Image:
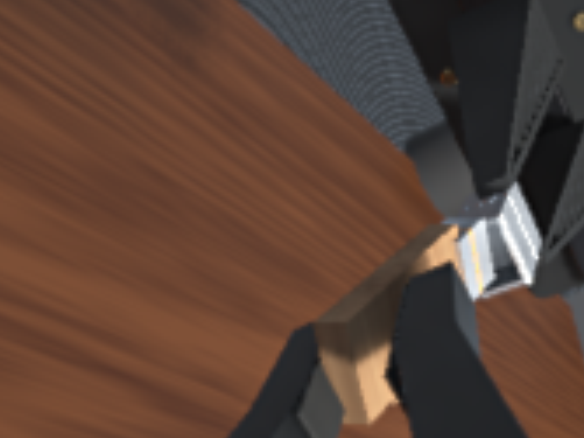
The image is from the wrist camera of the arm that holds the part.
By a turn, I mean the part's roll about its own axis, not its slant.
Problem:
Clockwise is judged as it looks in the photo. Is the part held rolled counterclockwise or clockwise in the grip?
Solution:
Clockwise
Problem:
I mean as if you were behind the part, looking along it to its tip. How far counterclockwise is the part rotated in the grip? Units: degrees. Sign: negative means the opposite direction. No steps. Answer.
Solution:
-17
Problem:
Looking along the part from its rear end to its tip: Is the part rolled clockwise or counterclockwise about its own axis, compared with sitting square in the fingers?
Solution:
Clockwise
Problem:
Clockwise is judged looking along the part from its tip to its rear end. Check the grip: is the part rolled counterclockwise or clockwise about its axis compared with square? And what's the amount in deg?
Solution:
17° counterclockwise
